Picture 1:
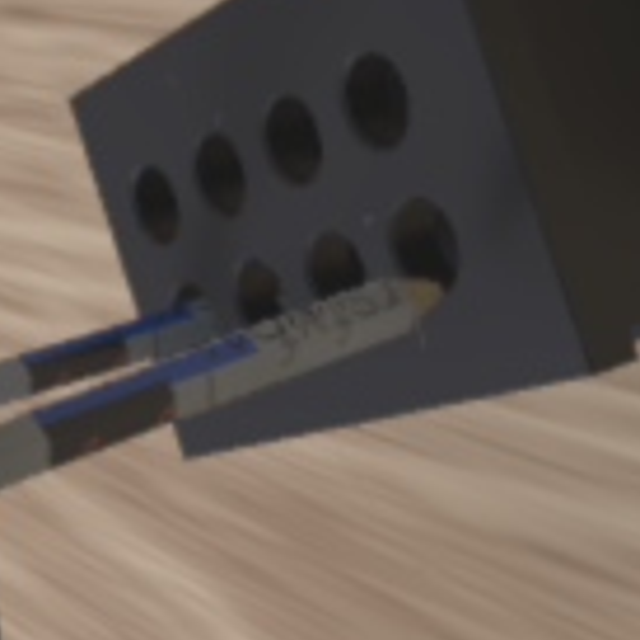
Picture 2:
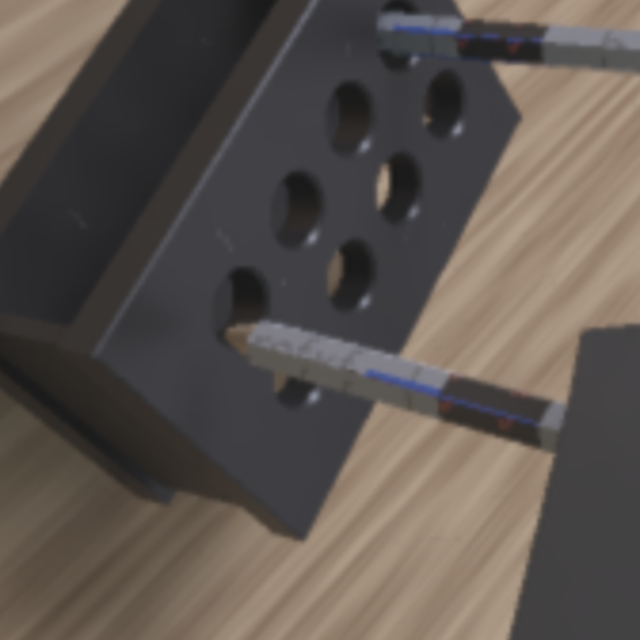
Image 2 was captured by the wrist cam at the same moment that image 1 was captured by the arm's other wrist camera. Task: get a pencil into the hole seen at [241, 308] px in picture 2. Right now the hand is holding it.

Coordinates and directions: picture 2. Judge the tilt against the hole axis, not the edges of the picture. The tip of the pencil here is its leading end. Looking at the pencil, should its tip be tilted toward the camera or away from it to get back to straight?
toward
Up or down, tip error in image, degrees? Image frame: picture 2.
Up 3°
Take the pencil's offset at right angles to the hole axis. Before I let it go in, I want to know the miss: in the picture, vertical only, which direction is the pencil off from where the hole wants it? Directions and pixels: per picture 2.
Down
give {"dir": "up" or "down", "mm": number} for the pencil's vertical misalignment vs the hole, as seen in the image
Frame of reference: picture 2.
{"dir": "down", "mm": 3.9}
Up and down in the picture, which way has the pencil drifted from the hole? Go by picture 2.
Down
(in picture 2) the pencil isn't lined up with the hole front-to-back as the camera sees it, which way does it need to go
back, away from the camera
